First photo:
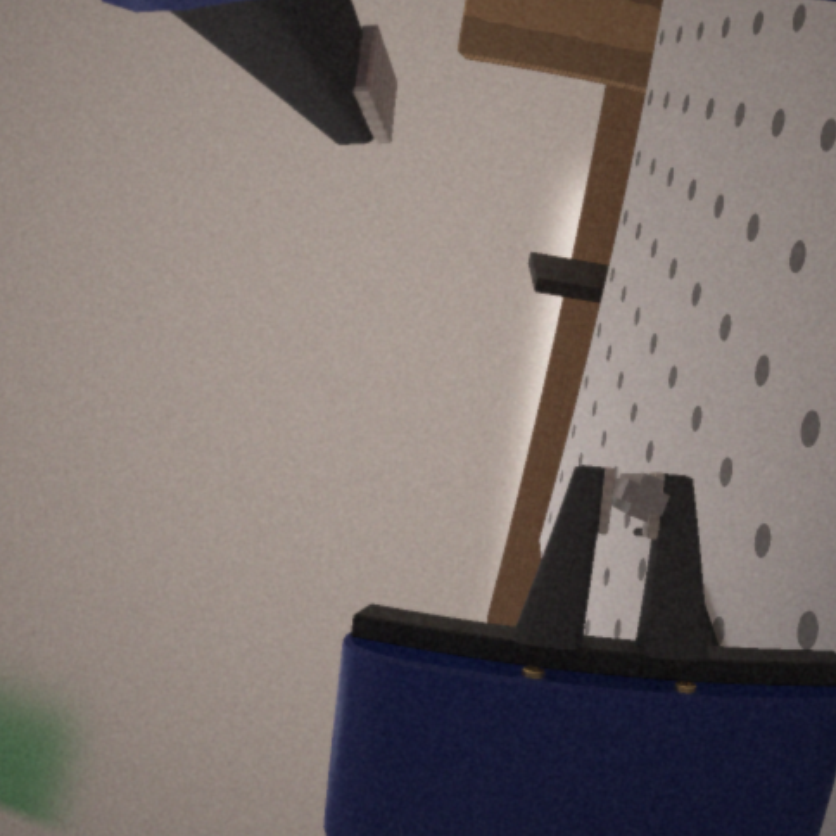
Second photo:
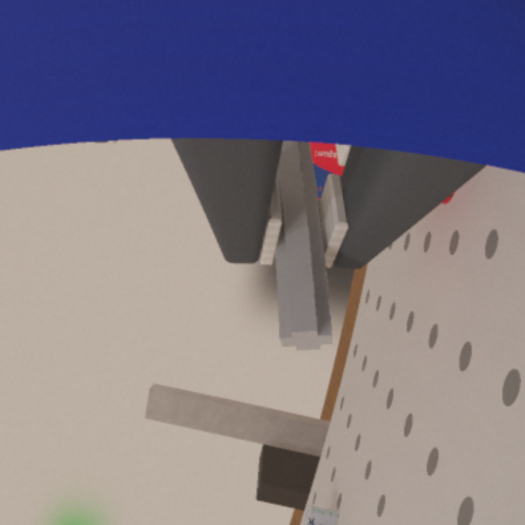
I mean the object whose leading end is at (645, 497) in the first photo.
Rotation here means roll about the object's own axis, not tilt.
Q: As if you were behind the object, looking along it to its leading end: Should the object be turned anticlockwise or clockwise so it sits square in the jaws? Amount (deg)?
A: Clockwise, 16°
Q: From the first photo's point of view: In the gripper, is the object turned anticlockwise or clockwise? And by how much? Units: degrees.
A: Clockwise, 16°
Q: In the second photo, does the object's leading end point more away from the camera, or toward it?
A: Away
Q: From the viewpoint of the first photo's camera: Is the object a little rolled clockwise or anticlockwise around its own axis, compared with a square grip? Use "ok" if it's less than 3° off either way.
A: Clockwise
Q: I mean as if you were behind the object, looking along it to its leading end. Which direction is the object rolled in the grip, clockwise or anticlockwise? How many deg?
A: Anticlockwise, 16°
